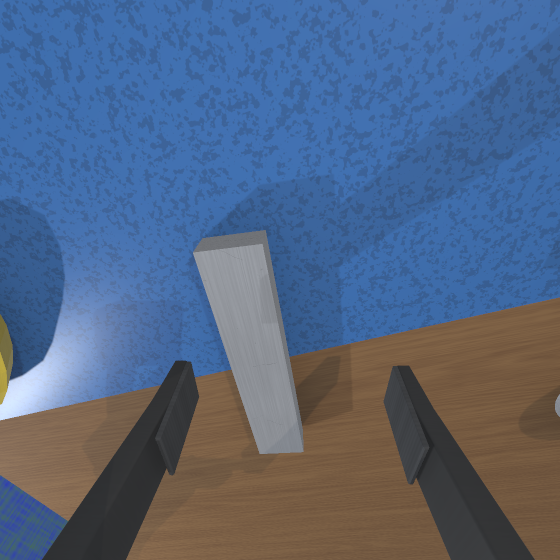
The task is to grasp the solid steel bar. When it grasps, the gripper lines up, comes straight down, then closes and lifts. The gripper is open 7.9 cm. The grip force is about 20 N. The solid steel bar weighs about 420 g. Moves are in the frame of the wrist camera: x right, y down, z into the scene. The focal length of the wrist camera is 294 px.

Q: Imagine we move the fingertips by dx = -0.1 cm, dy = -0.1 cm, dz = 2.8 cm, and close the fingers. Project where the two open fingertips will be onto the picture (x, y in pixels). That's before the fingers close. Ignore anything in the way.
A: (208, 358) and (364, 362)

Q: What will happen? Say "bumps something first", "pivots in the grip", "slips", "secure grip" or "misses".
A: secure grip
